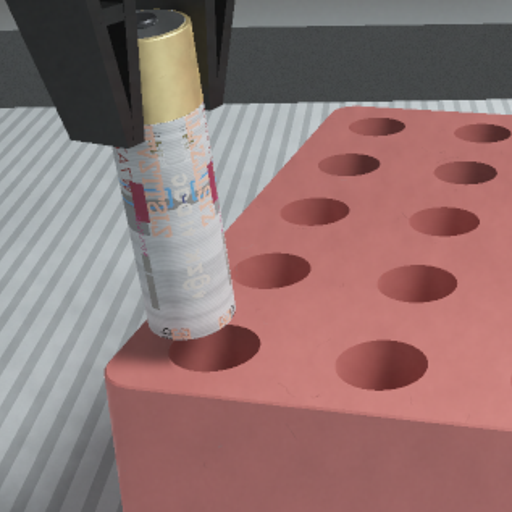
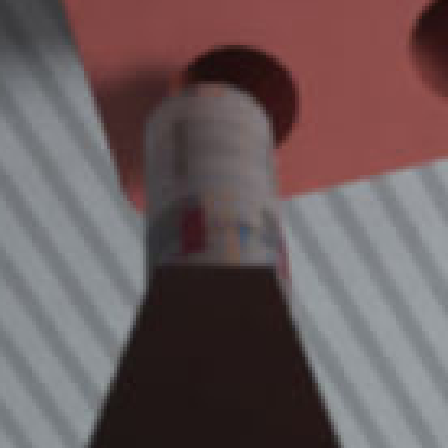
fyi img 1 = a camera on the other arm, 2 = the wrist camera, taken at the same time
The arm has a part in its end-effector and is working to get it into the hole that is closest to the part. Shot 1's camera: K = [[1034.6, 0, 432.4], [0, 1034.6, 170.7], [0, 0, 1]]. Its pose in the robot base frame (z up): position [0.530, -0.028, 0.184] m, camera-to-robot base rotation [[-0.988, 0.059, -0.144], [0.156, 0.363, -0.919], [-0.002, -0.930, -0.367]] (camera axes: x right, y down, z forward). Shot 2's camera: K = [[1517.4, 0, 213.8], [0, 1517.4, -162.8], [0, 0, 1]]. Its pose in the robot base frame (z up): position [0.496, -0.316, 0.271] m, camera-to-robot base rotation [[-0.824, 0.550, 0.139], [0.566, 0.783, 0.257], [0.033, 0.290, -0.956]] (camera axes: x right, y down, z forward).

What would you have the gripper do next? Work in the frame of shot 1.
Tilt the part's back end 4° to the right and 5° away from the viewer, pivoting on its tip. Shift the part 4.0 mm to the right and 1.7 mm toward the viewer. Then slide it straight in.
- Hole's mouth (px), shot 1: [214, 347]
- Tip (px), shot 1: [192, 315]
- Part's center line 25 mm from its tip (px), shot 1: [173, 213]
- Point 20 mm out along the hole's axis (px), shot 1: [207, 263]
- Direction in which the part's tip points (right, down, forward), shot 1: [0.04, 0.89, 0.46]
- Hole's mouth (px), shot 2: [234, 105]
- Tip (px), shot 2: [207, 136]
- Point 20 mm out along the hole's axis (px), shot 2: [240, 172]
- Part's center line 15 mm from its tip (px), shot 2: [211, 201]
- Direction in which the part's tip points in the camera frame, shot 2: [-0.04, -0.40, 0.92]
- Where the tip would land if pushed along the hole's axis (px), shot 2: [206, 113]
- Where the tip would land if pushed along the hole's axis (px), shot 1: [195, 345]
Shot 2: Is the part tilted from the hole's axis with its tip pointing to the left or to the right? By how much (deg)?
0°
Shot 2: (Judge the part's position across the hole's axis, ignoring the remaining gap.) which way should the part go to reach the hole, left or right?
right
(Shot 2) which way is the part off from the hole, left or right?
left
